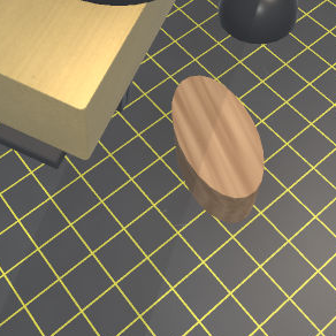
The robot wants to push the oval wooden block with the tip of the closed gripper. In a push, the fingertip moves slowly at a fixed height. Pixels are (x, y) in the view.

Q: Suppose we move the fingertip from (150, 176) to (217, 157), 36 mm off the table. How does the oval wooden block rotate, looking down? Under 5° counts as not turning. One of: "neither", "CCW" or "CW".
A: CCW
